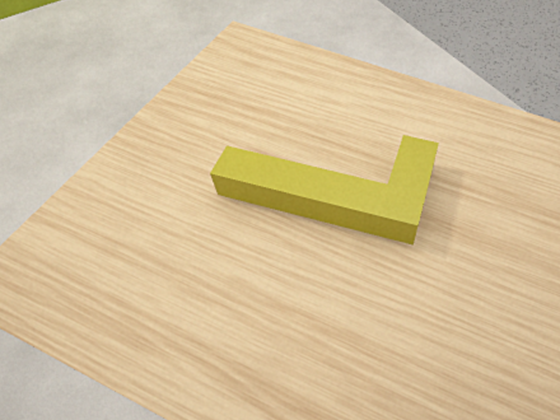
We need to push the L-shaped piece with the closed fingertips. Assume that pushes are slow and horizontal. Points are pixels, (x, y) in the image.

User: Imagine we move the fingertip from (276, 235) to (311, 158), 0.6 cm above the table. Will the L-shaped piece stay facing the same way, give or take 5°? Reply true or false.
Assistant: false

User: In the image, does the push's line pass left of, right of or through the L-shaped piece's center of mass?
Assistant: Left of it

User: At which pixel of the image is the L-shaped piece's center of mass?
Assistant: (341, 189)

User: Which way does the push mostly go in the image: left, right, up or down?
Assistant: up
